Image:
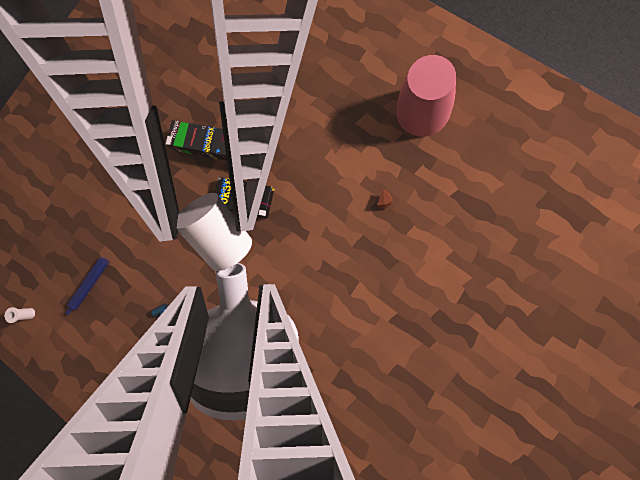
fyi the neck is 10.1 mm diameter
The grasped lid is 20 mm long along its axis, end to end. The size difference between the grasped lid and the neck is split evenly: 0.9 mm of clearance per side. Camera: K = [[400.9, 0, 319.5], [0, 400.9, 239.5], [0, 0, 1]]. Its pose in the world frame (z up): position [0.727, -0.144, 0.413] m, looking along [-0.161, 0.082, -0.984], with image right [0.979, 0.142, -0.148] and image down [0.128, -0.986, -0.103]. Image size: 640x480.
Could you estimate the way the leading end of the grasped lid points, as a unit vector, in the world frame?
[0.44, -0.59, -0.68]

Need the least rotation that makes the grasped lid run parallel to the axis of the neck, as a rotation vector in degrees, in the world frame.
[-15, 12, -20]

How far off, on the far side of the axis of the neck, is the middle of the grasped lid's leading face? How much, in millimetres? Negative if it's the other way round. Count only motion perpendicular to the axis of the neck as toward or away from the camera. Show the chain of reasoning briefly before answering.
Leading end at [231, 253], neck at [230, 269]
Gap along the axis ≈ 4.6 mm
Pushed straight on, it lands at [233, 264]
Its miss has a component of 4.4 px farther from the camera
Scale that way ≈ 1.43 px/mm
Offset = 4.4 / 1.43 = 3.1 mm
Answer: 3.1

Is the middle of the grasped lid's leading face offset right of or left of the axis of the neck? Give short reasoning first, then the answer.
Leading end at [231, 253], neck at [230, 269]
Gap along the axis ≈ 4.6 mm
Pushed straight on, it lands at [233, 264]
Its miss has a component of 3.1 px right
Scale that way ≈ 2.97 px/mm
Offset = 3.1 / 2.97 = 1.0 mm
Answer: Right

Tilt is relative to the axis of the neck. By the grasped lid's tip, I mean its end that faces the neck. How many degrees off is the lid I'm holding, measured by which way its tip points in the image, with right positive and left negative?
28°

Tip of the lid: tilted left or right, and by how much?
Right by 28°

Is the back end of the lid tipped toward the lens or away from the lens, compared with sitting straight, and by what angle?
Toward the lens, 4°

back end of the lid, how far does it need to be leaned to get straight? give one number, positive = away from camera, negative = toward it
+4°

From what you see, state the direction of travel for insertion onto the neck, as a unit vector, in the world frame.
[0.05, -0.84, -0.54]
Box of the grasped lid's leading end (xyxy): [210, 236, 252, 271]
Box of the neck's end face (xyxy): [215, 262, 245, 277]
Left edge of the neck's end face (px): [215, 271]
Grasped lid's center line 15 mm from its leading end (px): [205, 221]
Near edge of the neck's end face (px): [231, 277]
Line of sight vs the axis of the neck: 60°
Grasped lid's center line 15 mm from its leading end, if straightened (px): [226, 212]
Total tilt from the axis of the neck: 28°
